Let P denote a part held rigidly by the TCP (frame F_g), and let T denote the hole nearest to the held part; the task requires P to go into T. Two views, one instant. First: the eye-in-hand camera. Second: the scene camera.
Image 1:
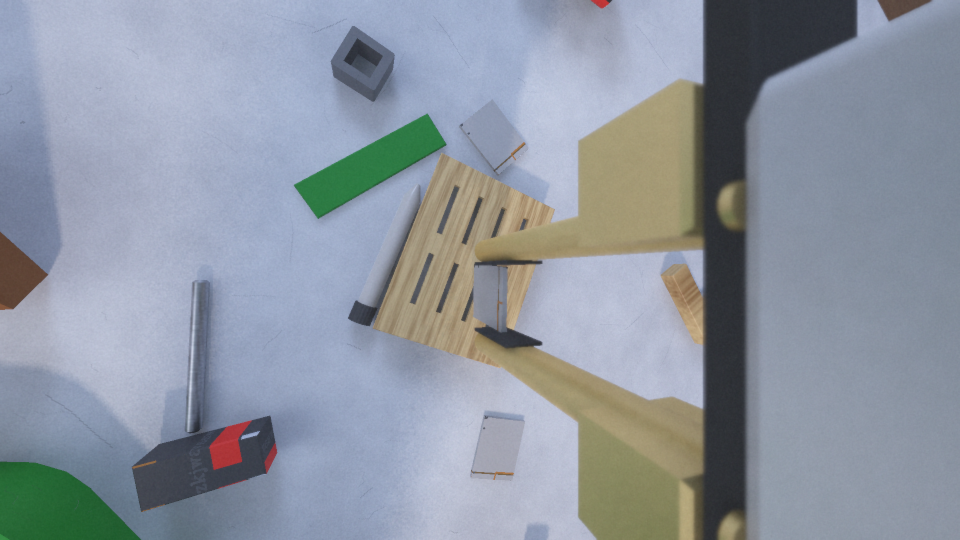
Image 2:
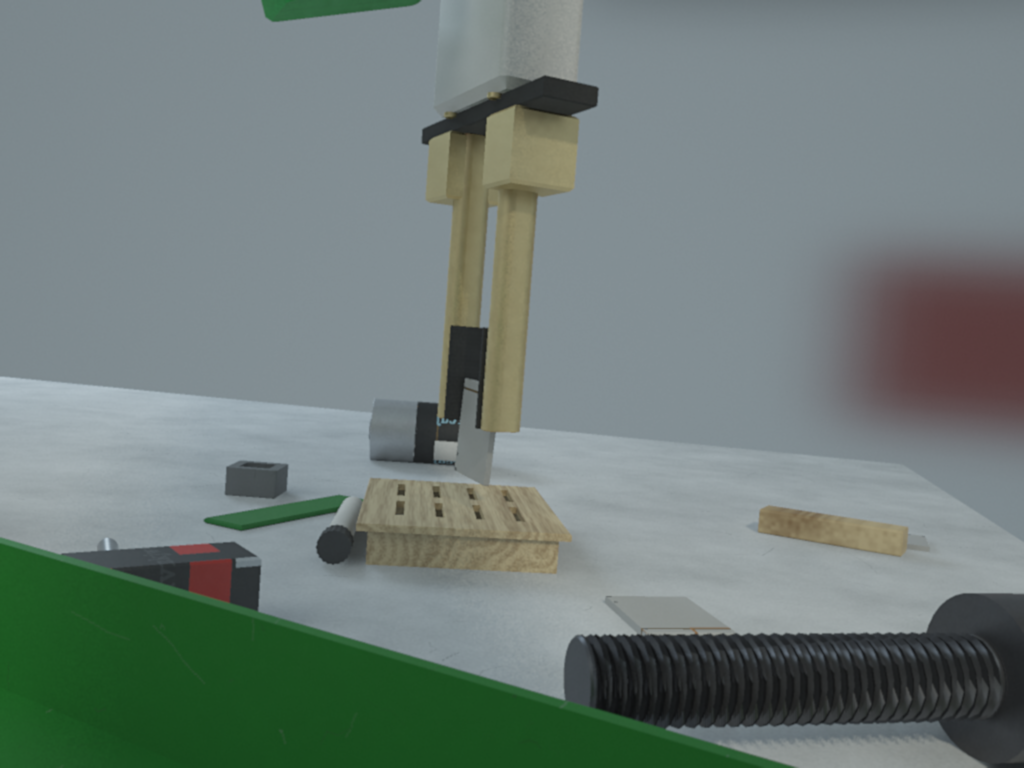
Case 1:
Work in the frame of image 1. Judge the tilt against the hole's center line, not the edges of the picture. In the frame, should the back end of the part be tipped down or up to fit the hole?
up
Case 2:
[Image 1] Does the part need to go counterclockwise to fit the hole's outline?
No
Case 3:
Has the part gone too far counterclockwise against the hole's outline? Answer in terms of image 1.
Yes
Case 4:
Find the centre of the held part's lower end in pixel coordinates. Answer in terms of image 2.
(471, 477)
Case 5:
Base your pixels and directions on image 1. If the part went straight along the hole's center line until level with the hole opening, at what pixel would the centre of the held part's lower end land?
(468, 289)
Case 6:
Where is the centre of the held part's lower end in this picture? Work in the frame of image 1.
(475, 290)
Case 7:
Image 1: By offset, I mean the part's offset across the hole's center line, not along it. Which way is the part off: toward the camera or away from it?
Toward the camera, 2.5 mm.
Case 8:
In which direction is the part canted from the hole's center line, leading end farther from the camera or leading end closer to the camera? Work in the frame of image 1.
Closer
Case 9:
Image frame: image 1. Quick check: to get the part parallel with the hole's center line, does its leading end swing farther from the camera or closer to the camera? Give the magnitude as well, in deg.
2° farther
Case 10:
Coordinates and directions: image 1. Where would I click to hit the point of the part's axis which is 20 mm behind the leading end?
(492, 295)
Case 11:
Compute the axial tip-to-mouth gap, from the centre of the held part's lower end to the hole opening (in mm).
10.7
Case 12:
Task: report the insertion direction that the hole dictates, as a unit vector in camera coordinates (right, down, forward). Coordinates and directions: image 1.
[-0.32, 0.00, 0.95]
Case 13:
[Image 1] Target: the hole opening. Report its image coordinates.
(472, 297)
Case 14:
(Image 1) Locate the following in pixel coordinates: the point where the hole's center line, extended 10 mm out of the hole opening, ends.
(478, 298)
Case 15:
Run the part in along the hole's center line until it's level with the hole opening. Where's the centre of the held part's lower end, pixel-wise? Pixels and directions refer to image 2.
(468, 509)
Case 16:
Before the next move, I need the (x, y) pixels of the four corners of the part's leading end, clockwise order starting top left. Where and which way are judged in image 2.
(454, 470), (459, 470), (489, 486), (483, 486)
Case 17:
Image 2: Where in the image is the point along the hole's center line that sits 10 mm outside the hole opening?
(480, 482)
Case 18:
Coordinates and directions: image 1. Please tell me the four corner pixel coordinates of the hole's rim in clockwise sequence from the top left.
(478, 272), (483, 274), (466, 322), (460, 320)
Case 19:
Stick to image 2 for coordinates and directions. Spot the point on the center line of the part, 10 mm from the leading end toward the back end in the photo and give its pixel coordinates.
(474, 448)
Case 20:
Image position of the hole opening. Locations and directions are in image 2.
(478, 511)
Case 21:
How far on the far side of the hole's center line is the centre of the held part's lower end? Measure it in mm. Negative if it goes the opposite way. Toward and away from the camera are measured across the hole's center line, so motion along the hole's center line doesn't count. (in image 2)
+2.8
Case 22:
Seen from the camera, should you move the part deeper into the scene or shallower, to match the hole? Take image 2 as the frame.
Shallower
